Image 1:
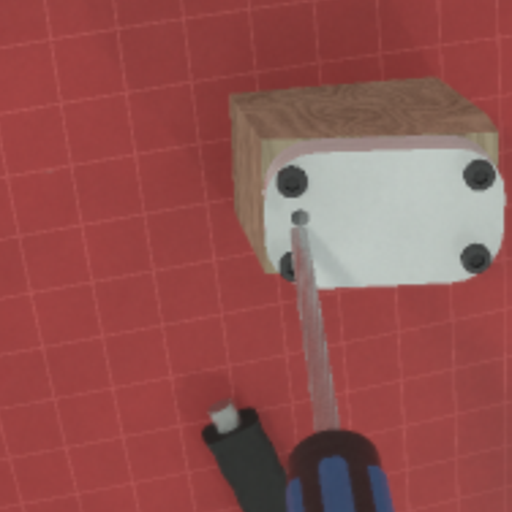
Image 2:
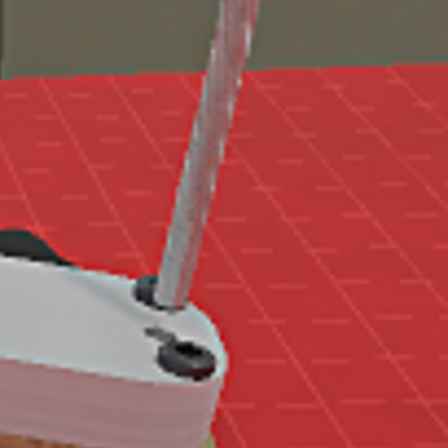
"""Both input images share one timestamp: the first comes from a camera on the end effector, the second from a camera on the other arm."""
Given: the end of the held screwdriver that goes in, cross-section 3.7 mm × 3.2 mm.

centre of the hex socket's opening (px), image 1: (300,218)
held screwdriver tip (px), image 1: (298,232)
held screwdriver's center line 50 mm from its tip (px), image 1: (319,374)
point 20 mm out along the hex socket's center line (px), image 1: (305,260)
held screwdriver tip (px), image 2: (168,304)
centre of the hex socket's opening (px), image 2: (159,334)
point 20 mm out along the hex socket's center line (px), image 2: (206,164)
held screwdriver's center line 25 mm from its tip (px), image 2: (221,84)
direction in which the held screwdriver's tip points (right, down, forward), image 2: [-0.14, 0.92, 0.36]
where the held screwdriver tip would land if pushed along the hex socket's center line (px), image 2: (162,328)
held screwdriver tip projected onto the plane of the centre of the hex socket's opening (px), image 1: (297,226)
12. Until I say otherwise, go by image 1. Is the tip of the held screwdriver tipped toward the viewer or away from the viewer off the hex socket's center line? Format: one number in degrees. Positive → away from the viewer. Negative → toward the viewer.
-3
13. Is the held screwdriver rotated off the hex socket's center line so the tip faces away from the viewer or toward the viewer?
toward
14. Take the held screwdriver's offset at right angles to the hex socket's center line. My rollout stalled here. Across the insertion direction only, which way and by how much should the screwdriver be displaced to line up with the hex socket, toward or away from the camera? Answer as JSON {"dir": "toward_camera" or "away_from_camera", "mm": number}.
{"dir": "toward_camera", "mm": 1.8}
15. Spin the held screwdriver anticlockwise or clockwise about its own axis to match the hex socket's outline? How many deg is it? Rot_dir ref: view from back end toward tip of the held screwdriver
Can't tell exactly from this view: probably between 6 deg clockwise and 31 deg anticlockwise. I'd look again from closer, or from another side.
